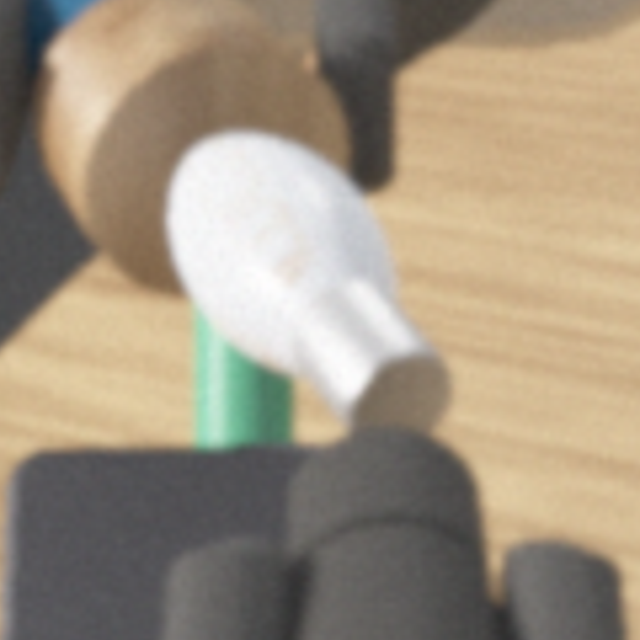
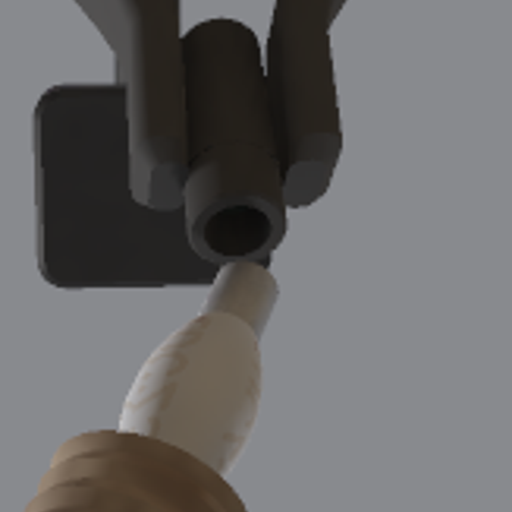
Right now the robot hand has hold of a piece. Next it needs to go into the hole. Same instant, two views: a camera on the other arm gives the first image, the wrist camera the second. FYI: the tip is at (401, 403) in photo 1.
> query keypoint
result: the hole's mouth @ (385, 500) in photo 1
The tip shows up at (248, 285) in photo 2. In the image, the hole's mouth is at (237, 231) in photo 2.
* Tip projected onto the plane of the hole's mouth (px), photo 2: (244, 252)

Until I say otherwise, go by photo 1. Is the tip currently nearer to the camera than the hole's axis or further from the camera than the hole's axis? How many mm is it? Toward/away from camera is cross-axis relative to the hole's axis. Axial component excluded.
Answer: Nearer, 2.9 mm

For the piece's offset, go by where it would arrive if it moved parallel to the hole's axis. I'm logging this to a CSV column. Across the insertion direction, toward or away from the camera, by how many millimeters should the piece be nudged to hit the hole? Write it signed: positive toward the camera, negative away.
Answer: -2.9
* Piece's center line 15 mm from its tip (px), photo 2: (202, 385)

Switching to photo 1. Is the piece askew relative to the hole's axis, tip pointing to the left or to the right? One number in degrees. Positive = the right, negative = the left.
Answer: 22

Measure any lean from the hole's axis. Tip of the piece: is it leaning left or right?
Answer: Right.
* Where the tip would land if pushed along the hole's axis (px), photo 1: (405, 455)
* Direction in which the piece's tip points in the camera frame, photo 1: [0.40, 0.48, -0.78]
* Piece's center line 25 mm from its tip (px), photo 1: (245, 208)

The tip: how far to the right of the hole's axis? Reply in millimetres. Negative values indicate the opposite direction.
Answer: 1.2

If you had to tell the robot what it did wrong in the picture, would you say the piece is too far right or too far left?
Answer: I'd say it's too far right.
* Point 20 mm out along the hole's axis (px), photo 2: (253, 376)
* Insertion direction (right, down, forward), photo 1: [0.03, 0.54, -0.84]
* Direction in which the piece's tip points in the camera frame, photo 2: [0.38, -0.72, 0.58]
